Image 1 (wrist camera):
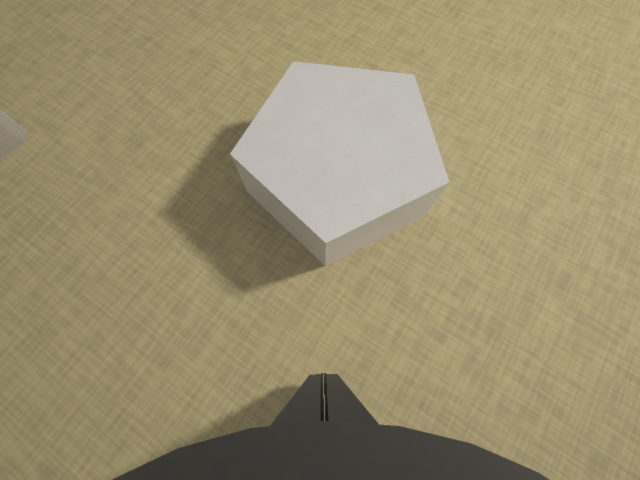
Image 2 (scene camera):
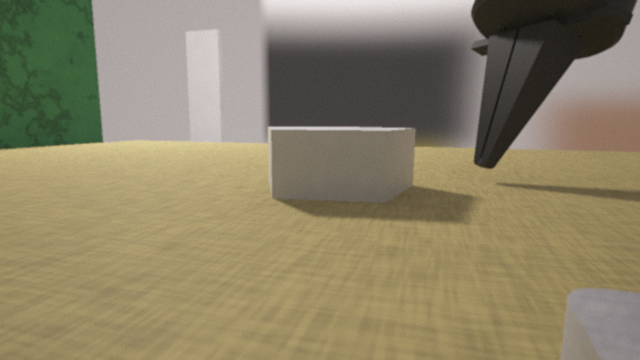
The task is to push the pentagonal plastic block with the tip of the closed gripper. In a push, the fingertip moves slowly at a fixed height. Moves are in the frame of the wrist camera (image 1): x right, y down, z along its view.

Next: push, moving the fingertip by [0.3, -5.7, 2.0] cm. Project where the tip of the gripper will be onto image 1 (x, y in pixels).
[329, 227]

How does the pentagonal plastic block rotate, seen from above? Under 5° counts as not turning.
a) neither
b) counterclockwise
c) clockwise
a

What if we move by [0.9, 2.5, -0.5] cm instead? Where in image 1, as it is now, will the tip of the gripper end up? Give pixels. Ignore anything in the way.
[349, 459]

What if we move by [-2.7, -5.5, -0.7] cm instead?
[243, 228]

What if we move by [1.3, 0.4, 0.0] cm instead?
[360, 393]
